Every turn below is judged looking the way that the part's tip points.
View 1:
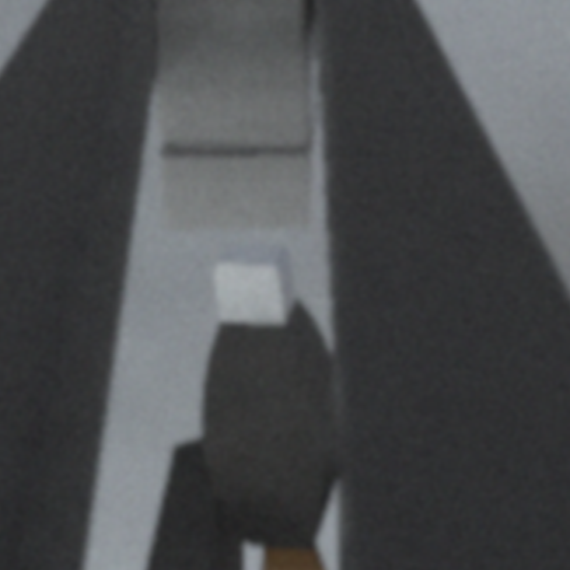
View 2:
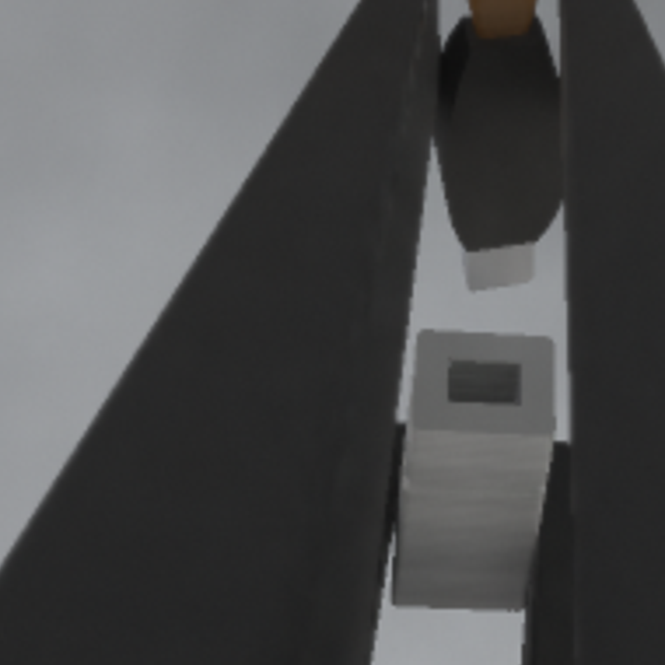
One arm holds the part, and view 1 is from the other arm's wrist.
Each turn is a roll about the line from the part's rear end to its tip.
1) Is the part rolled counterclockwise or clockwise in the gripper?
Counterclockwise
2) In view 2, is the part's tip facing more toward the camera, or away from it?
Away
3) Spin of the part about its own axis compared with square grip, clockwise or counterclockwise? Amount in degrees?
Counterclockwise, 11°
